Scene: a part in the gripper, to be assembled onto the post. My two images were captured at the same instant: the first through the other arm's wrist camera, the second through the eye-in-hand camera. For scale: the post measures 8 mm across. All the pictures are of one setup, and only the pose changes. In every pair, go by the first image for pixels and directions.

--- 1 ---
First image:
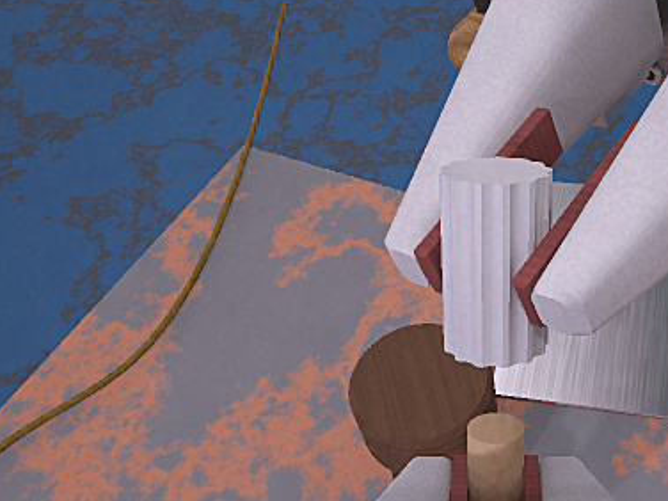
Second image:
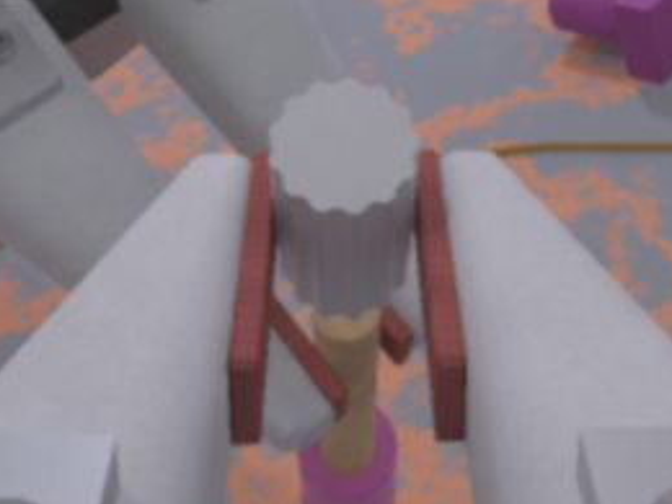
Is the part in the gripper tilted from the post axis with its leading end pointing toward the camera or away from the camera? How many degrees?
0°

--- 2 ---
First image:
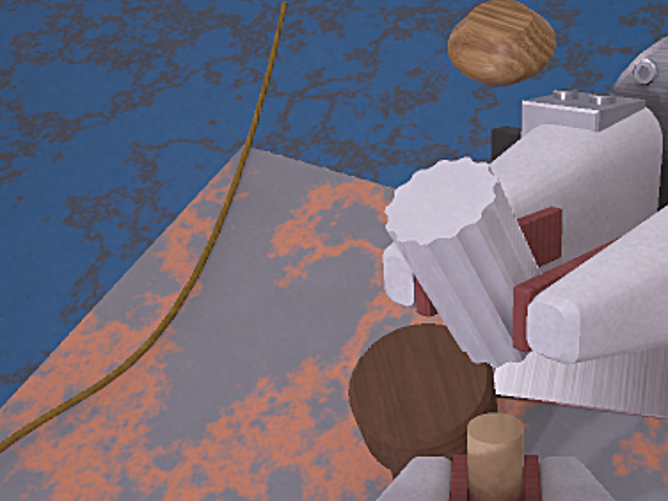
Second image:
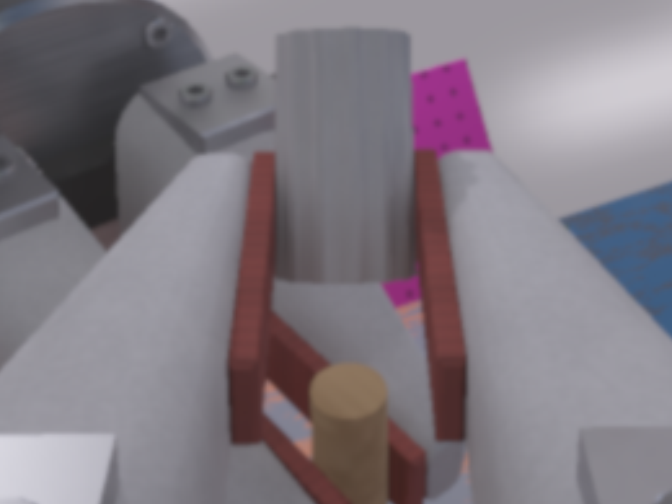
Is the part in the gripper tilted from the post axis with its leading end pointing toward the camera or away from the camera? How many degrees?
26° away

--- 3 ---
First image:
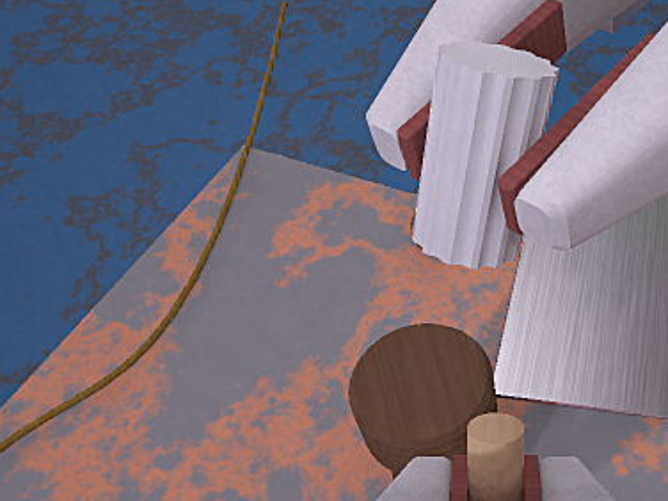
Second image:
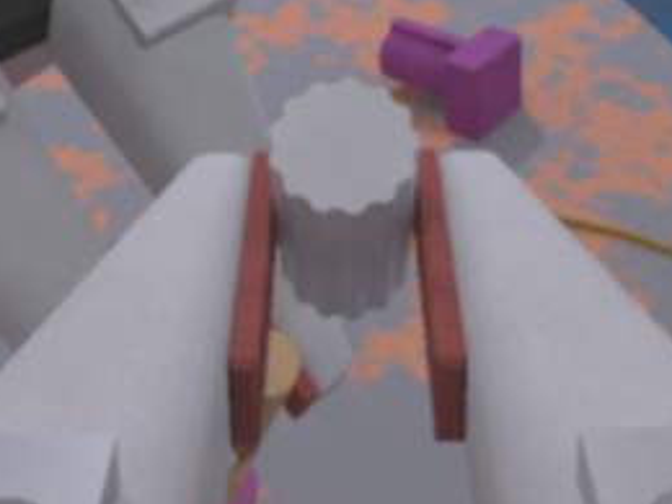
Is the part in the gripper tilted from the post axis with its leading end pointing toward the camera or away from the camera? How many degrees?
8° away

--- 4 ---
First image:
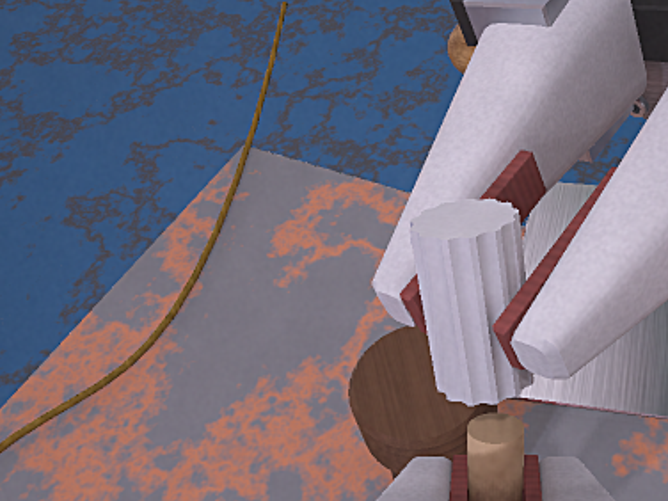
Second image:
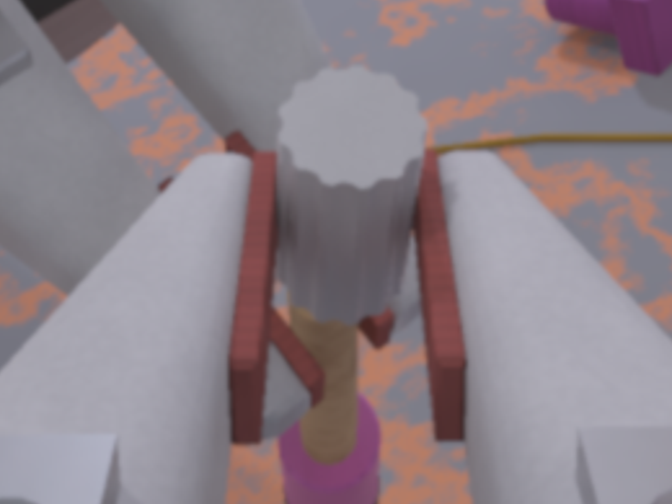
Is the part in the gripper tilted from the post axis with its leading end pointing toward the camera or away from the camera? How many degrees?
3° away

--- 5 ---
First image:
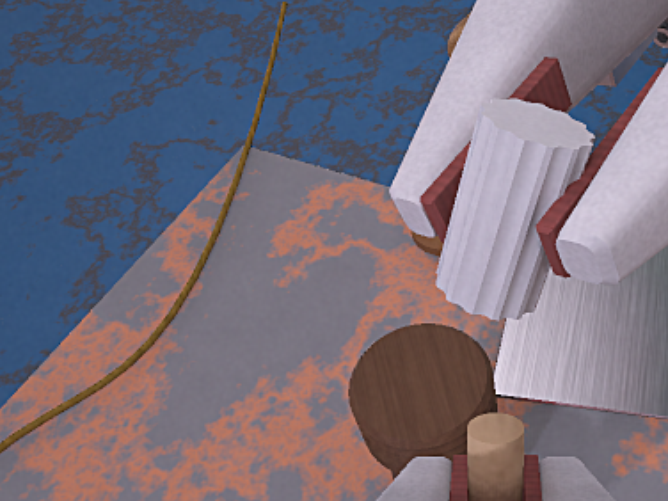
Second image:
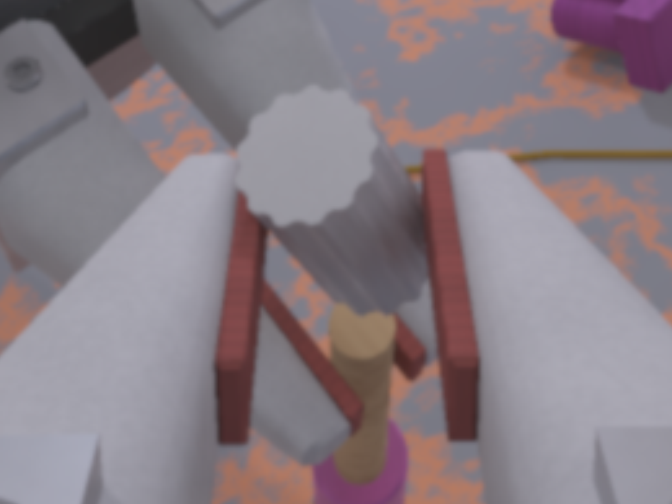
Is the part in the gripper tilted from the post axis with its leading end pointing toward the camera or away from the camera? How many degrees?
10° away
